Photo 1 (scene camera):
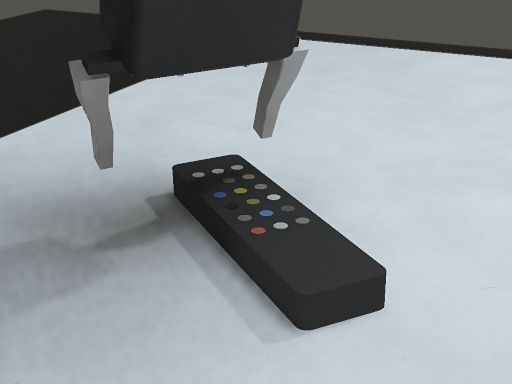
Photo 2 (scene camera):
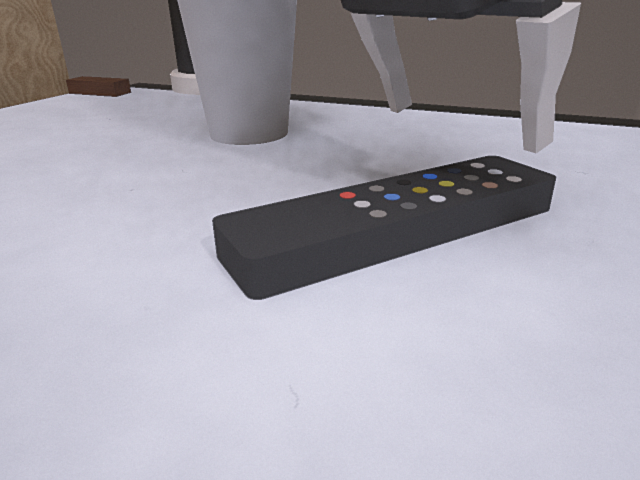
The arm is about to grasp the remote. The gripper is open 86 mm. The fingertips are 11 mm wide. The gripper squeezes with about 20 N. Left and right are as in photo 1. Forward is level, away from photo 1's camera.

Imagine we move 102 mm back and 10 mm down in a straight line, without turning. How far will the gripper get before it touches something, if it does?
All the way
